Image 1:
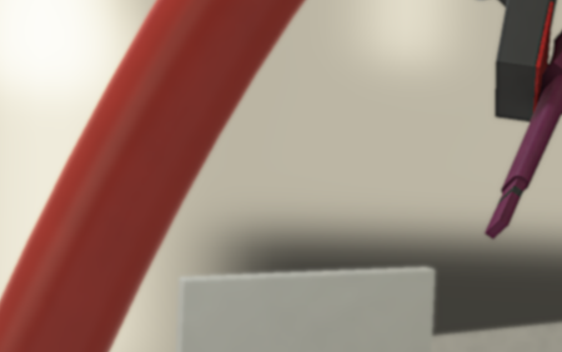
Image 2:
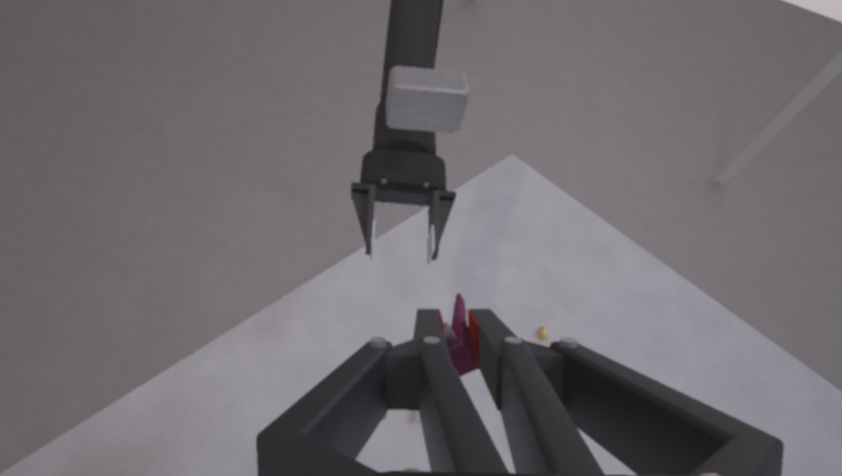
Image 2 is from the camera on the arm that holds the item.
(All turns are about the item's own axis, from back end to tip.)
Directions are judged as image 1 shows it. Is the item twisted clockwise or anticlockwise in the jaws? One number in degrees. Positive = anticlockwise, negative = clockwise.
-31
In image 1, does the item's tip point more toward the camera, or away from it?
toward
